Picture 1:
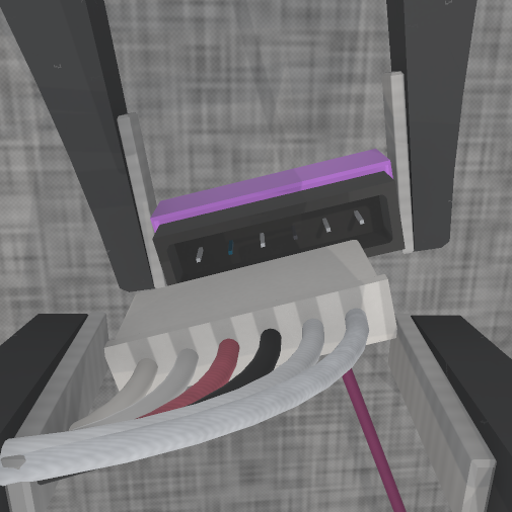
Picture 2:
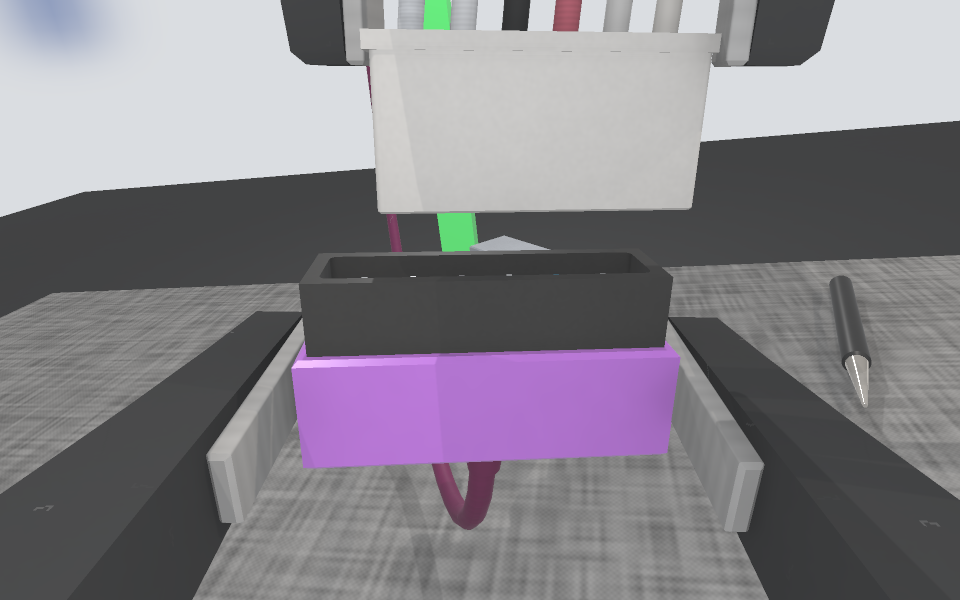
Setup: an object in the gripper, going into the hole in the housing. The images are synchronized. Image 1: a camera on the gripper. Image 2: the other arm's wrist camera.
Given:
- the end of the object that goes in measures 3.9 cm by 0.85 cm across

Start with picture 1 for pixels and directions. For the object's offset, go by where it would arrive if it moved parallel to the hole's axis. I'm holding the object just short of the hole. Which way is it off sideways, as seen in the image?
Left.

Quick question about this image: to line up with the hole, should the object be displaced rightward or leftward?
It should be displaced rightward.

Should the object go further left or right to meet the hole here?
right

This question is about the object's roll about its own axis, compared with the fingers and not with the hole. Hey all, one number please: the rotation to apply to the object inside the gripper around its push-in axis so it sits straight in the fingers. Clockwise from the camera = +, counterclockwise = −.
15°

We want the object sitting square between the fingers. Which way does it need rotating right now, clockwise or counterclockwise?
It needs rotating clockwise, by 15°.

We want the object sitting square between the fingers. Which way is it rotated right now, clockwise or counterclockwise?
Right now it's rotated counterclockwise, by 15°.

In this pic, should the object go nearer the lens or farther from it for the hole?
Nearer

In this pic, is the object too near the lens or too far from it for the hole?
Too far

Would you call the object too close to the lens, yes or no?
No
